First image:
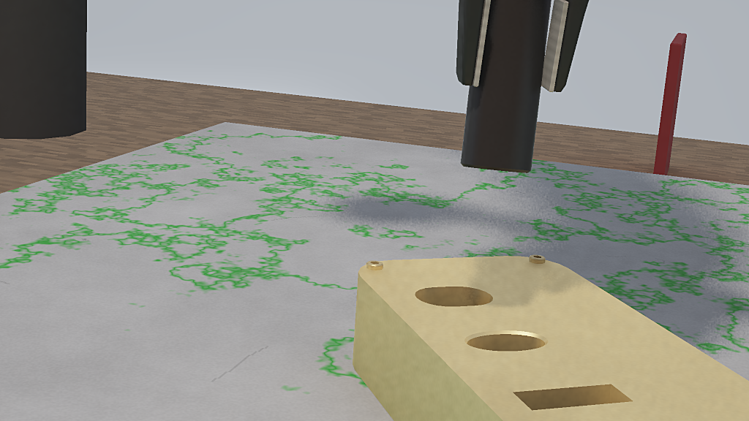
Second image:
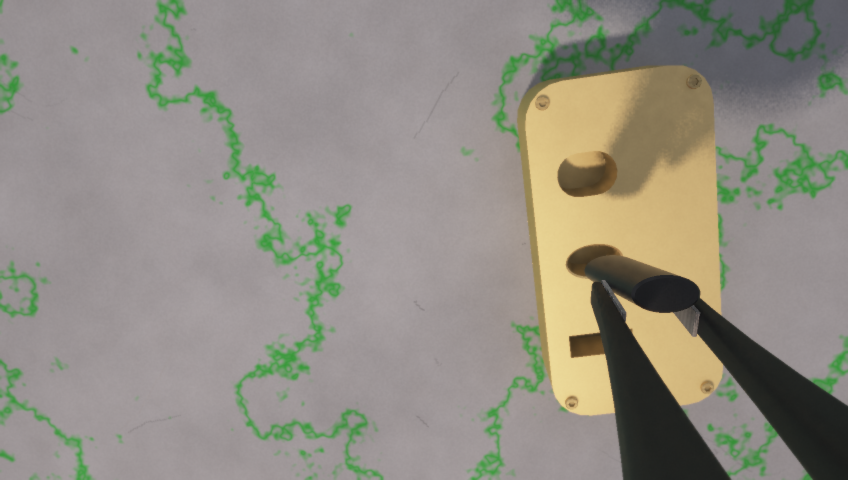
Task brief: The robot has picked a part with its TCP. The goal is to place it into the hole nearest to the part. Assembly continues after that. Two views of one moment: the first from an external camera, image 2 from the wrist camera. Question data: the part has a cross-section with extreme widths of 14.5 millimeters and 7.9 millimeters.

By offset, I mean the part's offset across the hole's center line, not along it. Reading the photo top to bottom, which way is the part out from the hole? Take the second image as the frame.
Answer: Toward the top
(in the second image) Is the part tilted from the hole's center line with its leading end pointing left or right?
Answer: Left
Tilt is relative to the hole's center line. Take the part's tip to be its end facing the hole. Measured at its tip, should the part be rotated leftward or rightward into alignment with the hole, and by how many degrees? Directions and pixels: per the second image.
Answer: Rightward, 4.1°
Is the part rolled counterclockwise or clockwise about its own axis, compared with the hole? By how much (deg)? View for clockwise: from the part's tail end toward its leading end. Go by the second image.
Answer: Clockwise, 8.2 degrees
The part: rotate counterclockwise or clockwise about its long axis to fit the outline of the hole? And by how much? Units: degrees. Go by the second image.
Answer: Counterclockwise, 8.2 degrees
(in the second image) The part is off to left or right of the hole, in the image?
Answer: Left
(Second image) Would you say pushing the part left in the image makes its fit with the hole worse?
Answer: Yes
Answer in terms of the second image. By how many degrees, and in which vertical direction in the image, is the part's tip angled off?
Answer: 8.8° down
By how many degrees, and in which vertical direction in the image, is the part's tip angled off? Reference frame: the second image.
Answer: 8.8° down
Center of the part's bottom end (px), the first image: (495, 169)
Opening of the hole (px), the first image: (506, 340)
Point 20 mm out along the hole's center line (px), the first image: (516, 244)
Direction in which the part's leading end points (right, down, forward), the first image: [-0.11, 0.99, 0.08]
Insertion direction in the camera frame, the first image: [-0.06, 0.97, 0.24]
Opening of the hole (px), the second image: (594, 261)
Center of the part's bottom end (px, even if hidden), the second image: (611, 270)
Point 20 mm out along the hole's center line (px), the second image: (610, 281)
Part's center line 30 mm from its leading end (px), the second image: (657, 290)
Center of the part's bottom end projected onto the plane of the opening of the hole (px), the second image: (585, 238)
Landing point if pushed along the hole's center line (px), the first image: (480, 327)
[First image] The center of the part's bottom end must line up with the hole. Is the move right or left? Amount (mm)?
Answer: Right, 5.4 mm
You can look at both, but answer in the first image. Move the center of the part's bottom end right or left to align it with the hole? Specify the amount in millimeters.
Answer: Right, 5.4 mm
